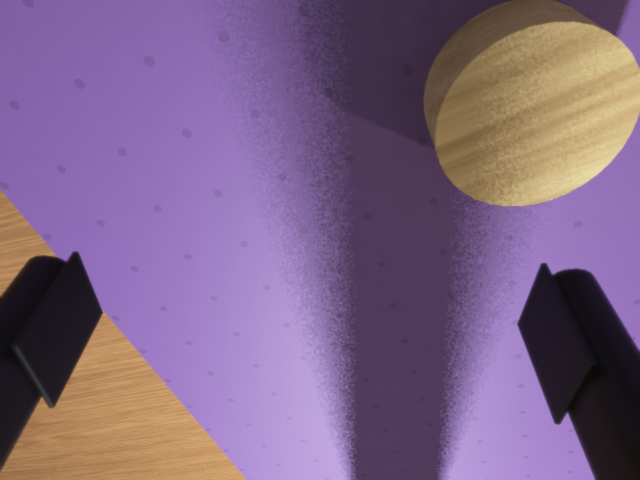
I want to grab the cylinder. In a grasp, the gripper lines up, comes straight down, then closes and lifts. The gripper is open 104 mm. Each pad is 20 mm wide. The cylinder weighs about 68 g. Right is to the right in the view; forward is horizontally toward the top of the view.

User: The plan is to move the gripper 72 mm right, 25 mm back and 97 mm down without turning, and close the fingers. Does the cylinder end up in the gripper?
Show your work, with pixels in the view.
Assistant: Open fingertips: (368, 172) and (614, 177)
Their height above the table: 11 mm
Way in: clear.
The fingers overlap it by 19 mm from their tips.
They only catch its edge, so the first finger pushes it aside.
Answer: No
